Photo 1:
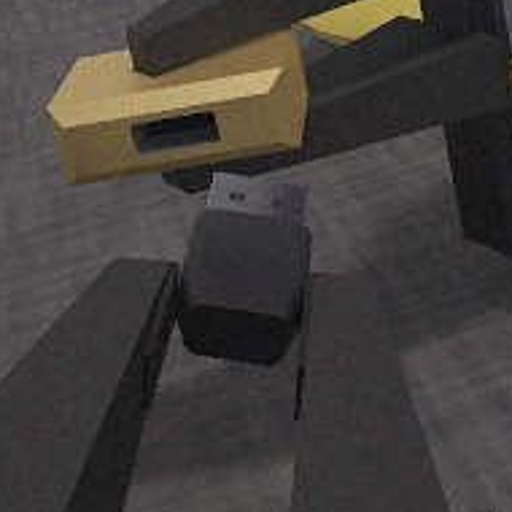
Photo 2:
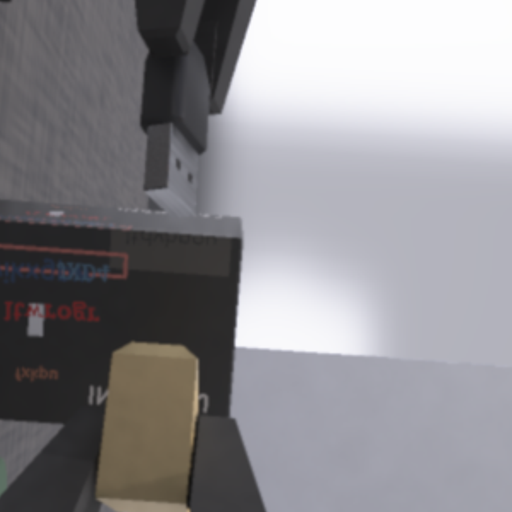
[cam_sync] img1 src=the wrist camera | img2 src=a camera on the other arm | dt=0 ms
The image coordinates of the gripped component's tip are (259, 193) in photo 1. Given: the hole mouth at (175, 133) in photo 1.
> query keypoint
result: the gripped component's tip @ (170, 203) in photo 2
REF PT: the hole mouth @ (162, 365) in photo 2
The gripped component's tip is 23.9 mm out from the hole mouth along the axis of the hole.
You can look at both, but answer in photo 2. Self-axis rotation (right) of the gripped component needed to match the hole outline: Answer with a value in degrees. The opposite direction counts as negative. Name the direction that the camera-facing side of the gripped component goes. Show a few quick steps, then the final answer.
Across its leading end, its midline runs from (157, 205) to (182, 202)
Matched to the hole, that would run from (156, 203) to (183, 204)
So it's rolled about 21° left
=> 21
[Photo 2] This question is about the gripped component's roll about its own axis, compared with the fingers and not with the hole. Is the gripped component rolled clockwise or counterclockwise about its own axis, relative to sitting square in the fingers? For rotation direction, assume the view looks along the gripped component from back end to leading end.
clockwise
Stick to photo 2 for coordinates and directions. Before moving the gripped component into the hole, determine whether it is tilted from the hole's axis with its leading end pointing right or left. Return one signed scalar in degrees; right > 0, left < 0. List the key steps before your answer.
Leading end at (170, 203)
20 mm back along its center line: (176, 99)
If it were straight, that would be at (180, 99)
The difference has a component of 4.2 px left
At about 5.73 px/mm, that's 4.2 / 5.73 = 0.7 mm
Its back end leans asin(0.7 / 20) = 2° that way, so its leading end points right
=> 2
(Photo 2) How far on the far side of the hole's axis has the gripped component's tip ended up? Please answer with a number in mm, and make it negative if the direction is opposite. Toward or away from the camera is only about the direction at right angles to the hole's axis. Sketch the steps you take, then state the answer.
Photo 2: leading end at (170, 203), hole at (162, 365)
Photo 1: leading end at (259, 193), hole at (175, 133)
Let g be the gap along the axis, d the offset away from photo 2's camera, and s the offset to the right in photo 2
s ≈ -1.5 mm
In photo 2 it looks 26.5 mm out along the axis: 0.98 g - 0.22 d = 26.5
In photo 1 it looks 12.6 mm across the axis (right is positive): -0.81 d - 0.59 s = 12.6
Solving: g = 23.8 mm, d = -14.5 mm
=> -14.5
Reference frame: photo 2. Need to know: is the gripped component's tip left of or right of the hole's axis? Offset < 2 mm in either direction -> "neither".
neither
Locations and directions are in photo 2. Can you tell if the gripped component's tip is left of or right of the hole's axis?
left
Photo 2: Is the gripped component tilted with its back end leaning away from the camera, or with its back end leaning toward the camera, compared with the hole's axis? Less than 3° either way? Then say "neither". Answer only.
neither
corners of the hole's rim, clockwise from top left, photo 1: (129, 124), (213, 110), (221, 141), (137, 156)
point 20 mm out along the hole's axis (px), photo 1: (152, 195)
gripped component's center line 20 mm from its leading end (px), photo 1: (244, 279)
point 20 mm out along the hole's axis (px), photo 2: (173, 256)
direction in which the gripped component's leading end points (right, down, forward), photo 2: [-0.03, 0.93, -0.37]
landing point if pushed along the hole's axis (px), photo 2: (155, 344)
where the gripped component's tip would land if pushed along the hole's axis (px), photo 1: (274, 119)
